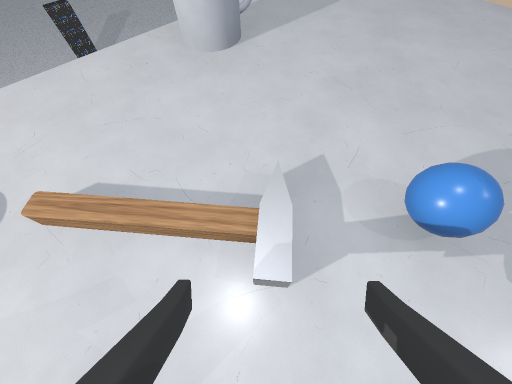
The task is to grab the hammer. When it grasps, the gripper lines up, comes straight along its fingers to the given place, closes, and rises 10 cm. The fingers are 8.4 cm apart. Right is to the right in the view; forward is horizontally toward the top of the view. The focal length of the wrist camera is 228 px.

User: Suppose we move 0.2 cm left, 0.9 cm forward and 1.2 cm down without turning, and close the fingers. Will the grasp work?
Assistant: No
